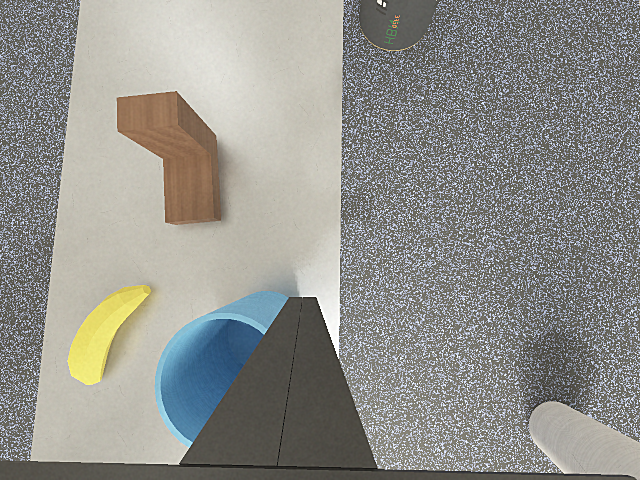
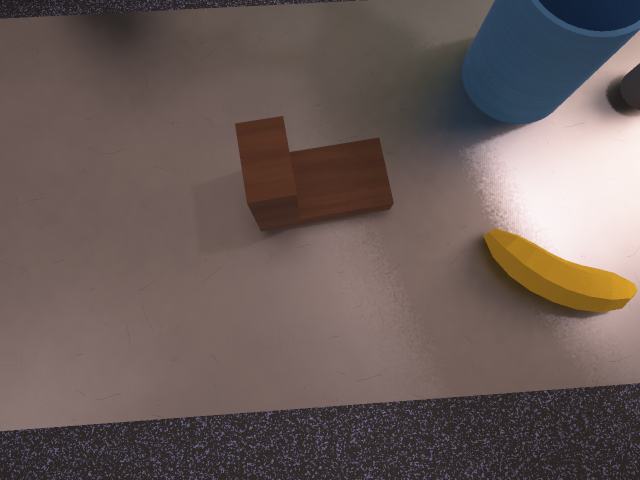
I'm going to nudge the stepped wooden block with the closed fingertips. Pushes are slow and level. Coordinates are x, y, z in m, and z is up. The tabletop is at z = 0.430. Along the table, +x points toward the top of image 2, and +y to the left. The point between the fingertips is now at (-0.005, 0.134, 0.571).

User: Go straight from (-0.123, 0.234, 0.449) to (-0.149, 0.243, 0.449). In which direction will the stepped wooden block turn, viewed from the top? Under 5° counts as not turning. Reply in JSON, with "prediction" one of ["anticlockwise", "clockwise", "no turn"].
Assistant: {"prediction": "no turn"}
